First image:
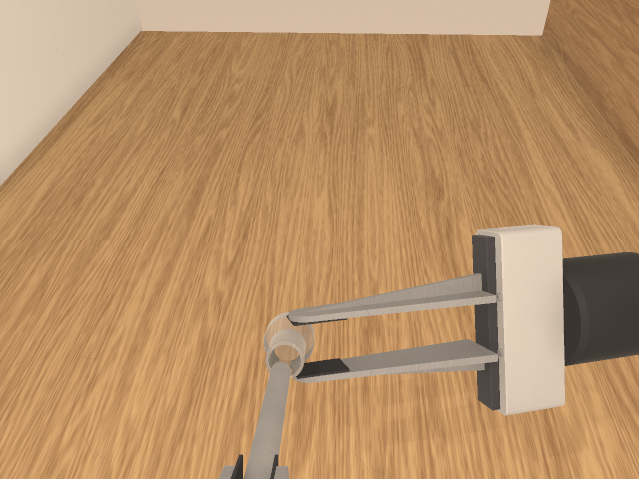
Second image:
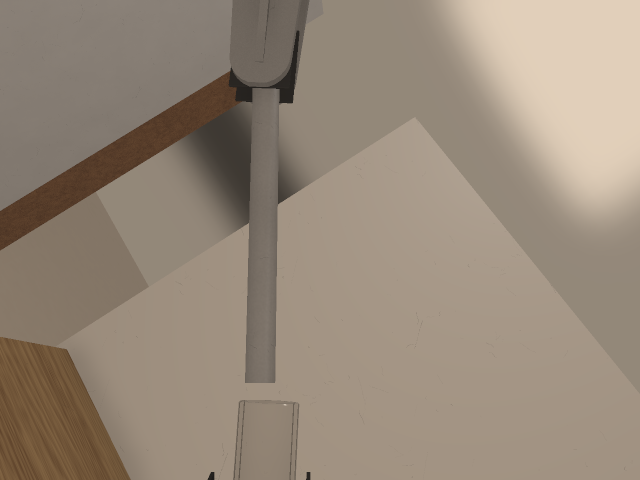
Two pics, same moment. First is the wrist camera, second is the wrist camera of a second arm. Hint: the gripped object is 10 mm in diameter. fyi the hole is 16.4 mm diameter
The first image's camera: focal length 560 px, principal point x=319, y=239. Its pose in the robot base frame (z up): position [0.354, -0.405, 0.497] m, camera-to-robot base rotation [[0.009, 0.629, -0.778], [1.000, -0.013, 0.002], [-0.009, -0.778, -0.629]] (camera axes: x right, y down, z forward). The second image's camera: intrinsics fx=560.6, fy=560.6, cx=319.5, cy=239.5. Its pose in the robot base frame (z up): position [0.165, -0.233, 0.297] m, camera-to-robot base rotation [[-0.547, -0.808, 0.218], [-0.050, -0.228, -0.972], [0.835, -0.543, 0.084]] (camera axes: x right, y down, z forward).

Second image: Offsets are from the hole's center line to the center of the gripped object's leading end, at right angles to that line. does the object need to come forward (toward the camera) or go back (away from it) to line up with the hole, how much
forward, 2 mm
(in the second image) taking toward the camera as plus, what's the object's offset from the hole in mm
-2 mm
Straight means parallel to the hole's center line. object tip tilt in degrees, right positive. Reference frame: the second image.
2.6
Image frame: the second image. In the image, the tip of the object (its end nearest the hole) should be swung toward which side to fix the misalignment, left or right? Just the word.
left
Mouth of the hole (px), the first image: x=284, y=361
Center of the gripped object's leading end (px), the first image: x=280, y=371
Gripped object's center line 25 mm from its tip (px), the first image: x=276, y=390
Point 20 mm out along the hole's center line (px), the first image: x=281, y=372
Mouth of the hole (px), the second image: x=269, y=401
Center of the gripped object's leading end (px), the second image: x=260, y=382
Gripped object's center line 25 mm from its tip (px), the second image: x=261, y=307
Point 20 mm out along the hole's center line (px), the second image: x=272, y=339
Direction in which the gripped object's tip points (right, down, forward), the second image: [0.00, 0.97, -0.23]
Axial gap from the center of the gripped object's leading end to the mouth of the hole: 6 mm
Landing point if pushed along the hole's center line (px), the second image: x=258, y=400
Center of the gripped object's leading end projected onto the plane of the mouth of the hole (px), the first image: x=281, y=368
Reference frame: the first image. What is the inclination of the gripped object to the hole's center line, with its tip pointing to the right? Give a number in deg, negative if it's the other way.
-0.6
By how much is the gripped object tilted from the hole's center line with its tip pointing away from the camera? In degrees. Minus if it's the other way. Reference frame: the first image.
-2.5
